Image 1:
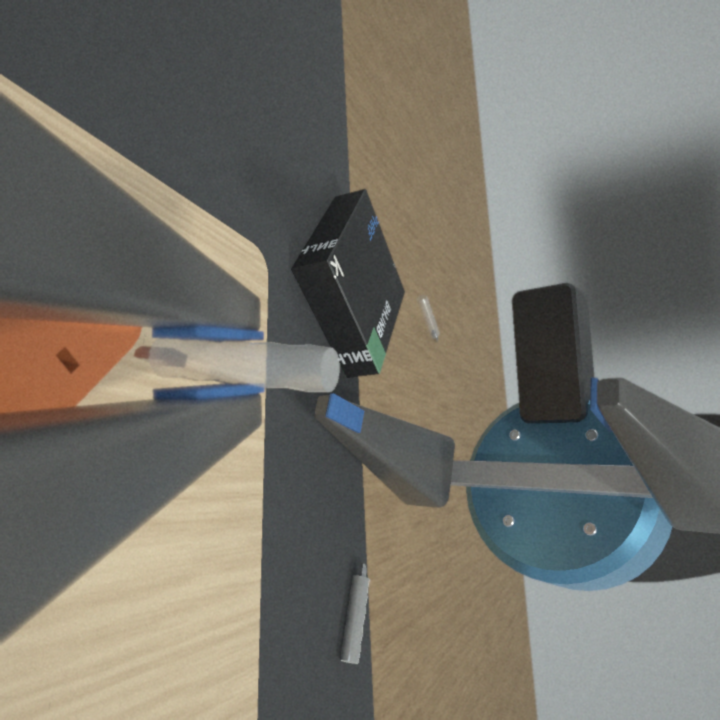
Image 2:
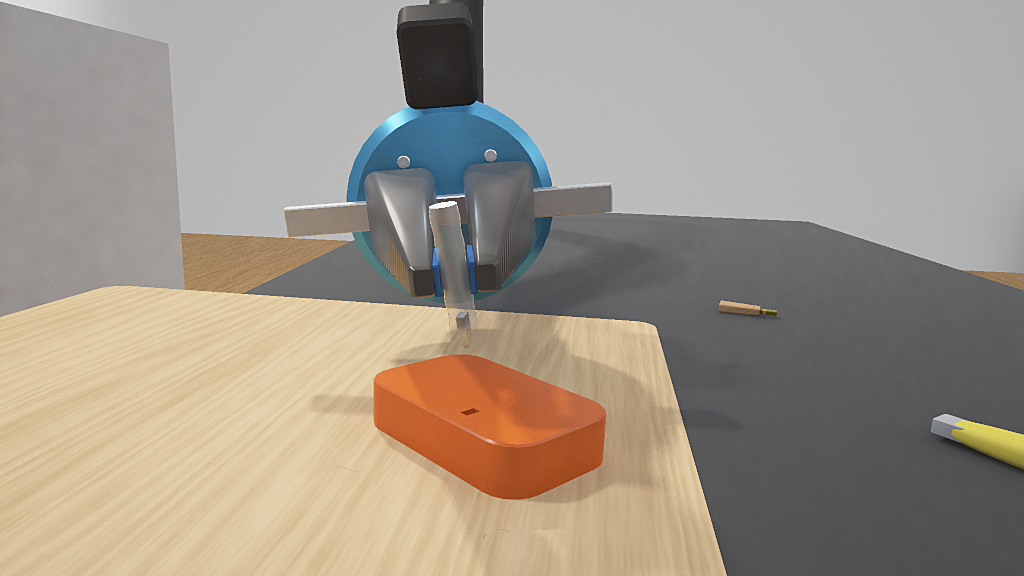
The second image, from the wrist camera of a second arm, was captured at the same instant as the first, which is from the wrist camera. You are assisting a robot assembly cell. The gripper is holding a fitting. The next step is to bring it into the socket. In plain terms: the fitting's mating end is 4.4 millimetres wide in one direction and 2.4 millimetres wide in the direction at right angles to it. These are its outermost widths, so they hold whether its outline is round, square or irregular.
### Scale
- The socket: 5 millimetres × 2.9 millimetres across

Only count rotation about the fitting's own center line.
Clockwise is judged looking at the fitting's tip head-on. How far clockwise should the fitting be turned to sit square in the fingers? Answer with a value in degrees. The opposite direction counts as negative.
17
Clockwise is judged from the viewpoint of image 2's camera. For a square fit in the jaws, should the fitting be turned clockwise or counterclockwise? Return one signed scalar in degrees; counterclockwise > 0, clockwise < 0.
17
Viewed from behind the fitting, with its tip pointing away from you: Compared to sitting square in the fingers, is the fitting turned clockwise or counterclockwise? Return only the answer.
Clockwise
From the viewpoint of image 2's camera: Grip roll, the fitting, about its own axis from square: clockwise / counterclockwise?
Clockwise
